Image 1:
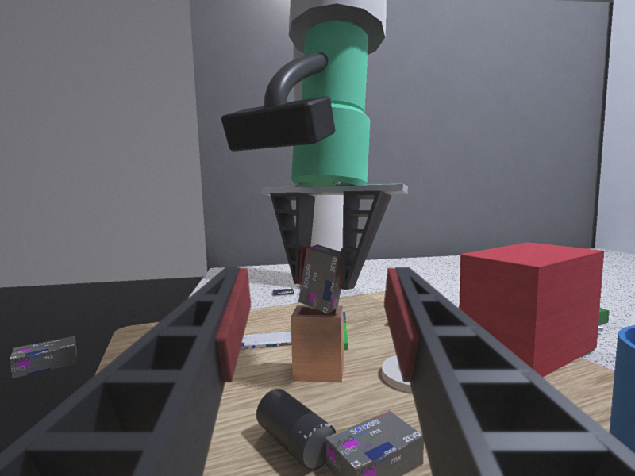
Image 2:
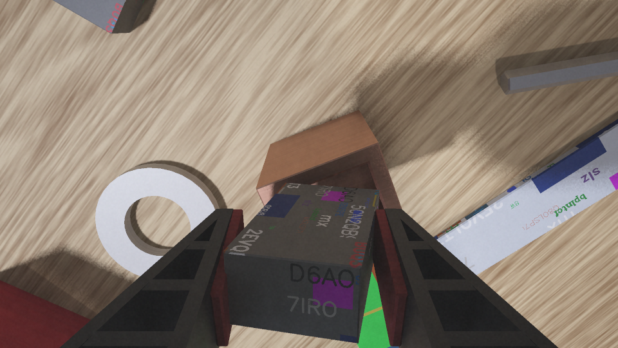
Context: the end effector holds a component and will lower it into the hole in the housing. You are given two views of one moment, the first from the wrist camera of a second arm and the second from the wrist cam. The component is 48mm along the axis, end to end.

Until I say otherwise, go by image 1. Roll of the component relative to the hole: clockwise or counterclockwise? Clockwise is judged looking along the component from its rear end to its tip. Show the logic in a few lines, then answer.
Across its tip, its midline runs from (303, 298) to (333, 310)
Matched to the hole, that would run from (301, 301) to (334, 308)
So it's rolled about 22° clockwise
Final answer: clockwise
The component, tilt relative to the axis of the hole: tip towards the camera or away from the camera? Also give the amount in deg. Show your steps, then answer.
If it were straight, the component would be seen about 72° from end-on
It's seen about 65° from end-on
Its rear end leans 72 - 65 = 7° towards the camera, so its tip points away from the camera
Final answer: away, 7 deg
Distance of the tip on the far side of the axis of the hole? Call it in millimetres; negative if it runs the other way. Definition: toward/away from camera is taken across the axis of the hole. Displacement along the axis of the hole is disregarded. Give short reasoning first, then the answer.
Image 1: tip at (318, 304), hole at (317, 310)
Image 2: tip at (331, 213), hole at (332, 207)
Let g be the gap along the axis, d the offset away from image 1's camera, and s the offset to the right in image 1
s ≈ 0.5 mm
In image 1 it looks 5.1 mm out along the axis: 0.95 g + 0.32 d = 5.1
In image 2 it looks 1.7 mm out along the axis: 0.39 g + 0.86 d + 0.33 s = 1.7
Solving: g = 5.6 mm, d = -0.8 mm
Final answer: -0.8
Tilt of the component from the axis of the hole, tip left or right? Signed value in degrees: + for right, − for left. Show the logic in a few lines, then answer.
Tip at (318, 304)
30 mm back along its center line: (323, 271)
If it were straight, that would be at (317, 269)
The difference has a component of 6.5 px right
At about 1.22 px/mm, that's 6.5 / 1.22 = 5.3 mm
Its rear end leans asin(5.3 / 30) = 10° that way, so its tip points left
Final answer: -10
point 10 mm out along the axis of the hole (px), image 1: (317, 299)
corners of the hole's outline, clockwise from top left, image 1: (301, 307), (336, 307), (334, 315), (298, 314)
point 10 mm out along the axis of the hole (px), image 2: (334, 220)
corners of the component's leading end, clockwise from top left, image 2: (285, 182), (379, 189), (376, 243), (286, 234)
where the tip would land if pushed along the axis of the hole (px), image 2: (330, 205)
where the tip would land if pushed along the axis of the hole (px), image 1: (318, 311)
